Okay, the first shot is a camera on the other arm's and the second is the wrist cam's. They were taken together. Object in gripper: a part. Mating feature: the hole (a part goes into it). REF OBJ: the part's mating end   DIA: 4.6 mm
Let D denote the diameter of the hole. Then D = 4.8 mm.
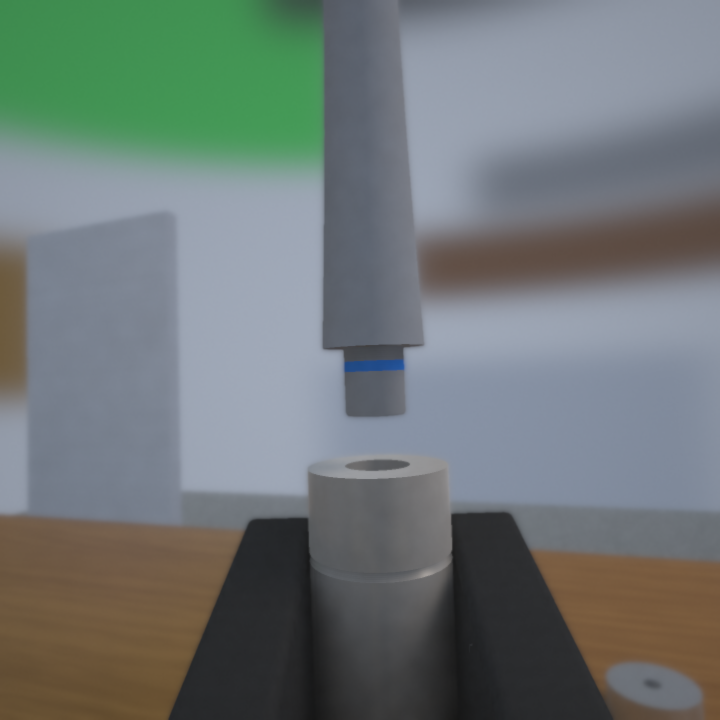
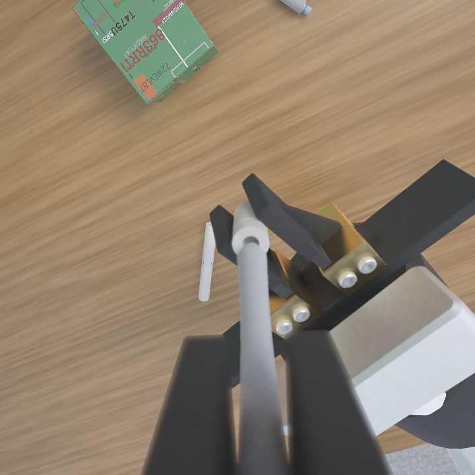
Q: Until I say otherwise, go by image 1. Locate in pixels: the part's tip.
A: [375, 414]
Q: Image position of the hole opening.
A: [377, 464]
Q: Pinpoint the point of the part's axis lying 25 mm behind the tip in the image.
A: [363, 83]
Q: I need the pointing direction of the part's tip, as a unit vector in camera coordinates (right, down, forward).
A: [0.04, 1.00, -0.03]
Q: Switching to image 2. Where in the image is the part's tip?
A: [251, 249]
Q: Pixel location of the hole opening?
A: [250, 243]
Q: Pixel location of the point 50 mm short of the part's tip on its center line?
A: [259, 404]
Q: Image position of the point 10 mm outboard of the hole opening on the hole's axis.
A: [251, 260]
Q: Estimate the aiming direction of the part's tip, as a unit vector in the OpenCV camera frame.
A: [0.01, -0.41, 0.91]
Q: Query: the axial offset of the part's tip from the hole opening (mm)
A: 3.7 mm
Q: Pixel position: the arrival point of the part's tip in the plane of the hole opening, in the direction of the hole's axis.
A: [251, 243]
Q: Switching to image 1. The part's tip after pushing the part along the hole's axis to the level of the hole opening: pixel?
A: [377, 464]
